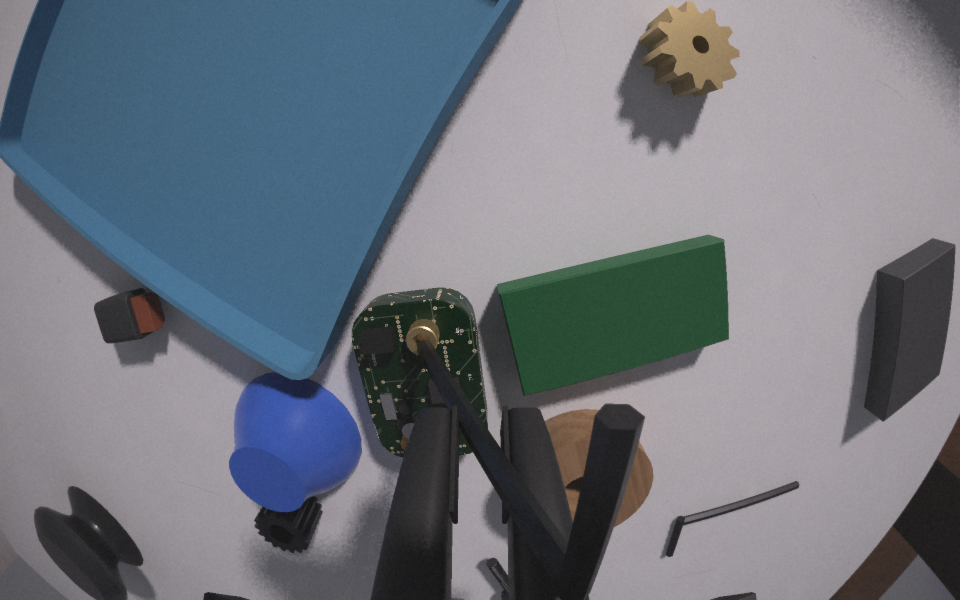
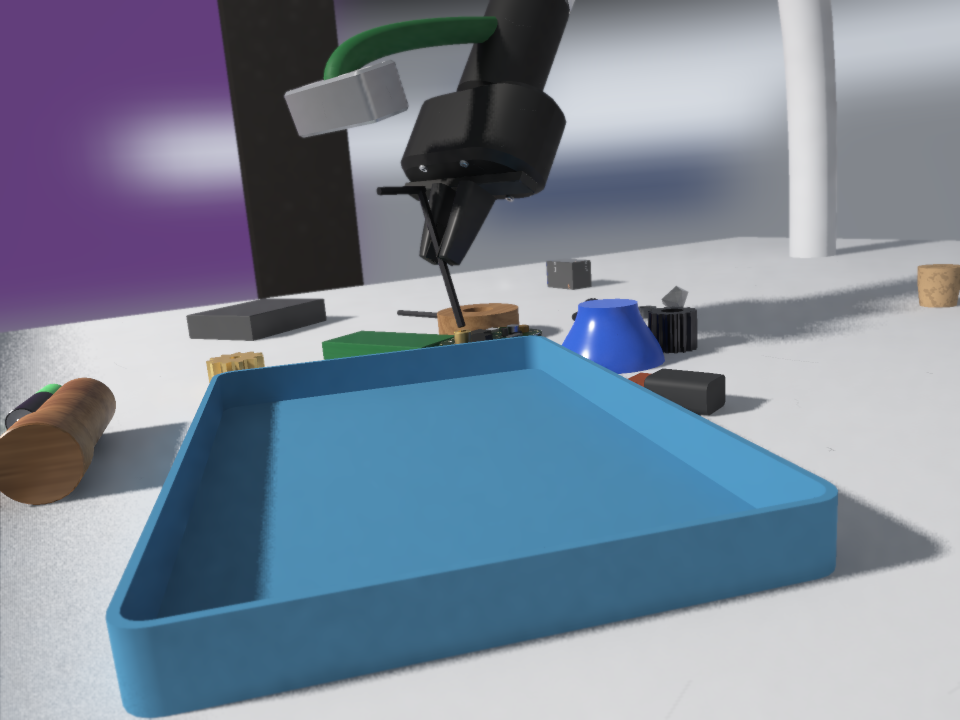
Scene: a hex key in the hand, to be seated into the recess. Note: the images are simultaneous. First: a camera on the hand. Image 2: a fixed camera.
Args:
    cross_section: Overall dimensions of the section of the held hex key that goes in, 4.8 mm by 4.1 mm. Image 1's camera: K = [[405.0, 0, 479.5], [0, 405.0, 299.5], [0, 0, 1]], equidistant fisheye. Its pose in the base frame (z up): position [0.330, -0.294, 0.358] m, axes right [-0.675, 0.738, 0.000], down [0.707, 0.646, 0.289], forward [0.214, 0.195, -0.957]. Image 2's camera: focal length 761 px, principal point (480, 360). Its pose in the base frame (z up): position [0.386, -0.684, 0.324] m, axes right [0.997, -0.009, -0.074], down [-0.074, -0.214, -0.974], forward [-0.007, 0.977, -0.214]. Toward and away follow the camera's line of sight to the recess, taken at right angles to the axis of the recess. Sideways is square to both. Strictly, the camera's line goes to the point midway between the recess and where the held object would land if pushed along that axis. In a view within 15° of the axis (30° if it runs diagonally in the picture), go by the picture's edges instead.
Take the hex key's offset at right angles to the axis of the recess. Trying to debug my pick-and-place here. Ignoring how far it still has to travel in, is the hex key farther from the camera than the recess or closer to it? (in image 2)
Farther
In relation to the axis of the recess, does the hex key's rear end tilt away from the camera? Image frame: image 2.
yes
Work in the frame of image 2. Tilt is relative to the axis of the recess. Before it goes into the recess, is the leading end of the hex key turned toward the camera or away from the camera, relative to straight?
toward
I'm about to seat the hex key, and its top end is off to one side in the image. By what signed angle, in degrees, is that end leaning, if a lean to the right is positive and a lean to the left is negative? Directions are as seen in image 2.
-12°
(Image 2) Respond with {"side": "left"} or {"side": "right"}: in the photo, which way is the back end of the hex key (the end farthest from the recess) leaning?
{"side": "left"}
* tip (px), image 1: (423, 346)
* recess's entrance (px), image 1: (421, 341)
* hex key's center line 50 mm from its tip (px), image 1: (490, 456)
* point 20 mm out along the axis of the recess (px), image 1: (410, 373)
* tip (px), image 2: (461, 327)
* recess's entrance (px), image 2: (462, 331)
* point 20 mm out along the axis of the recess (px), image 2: (459, 294)
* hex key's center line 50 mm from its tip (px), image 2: (435, 240)
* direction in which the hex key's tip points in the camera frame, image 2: [0.29, 0.95, -0.08]
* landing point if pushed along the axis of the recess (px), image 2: (462, 330)
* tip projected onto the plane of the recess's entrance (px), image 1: (424, 343)
